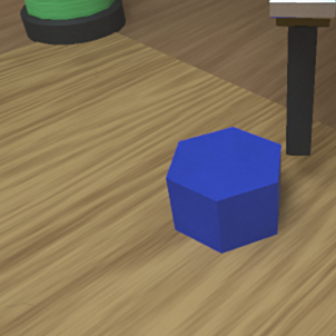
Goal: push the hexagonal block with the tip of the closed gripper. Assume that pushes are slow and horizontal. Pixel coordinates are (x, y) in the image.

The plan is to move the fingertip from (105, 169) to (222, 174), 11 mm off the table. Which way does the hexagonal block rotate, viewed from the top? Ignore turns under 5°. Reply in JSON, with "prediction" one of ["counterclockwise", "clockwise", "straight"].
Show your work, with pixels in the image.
In the image, it goes mostly right.
The center of mass is at (227, 187). Projected to the push's height, it's at (228, 196).
The push's line passes above the center of mass.
Pushing right, above the center of mass, turns it clockwise.
Answer: {"prediction": "clockwise"}
